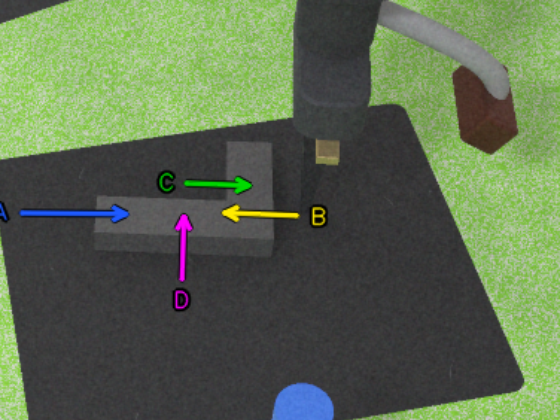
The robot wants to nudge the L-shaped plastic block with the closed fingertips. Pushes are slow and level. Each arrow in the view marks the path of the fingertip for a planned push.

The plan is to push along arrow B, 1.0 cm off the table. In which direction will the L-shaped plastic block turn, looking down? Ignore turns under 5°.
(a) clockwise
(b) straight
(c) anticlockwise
b

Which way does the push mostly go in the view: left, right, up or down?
left

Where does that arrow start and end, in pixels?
From (296, 215) to (225, 212)
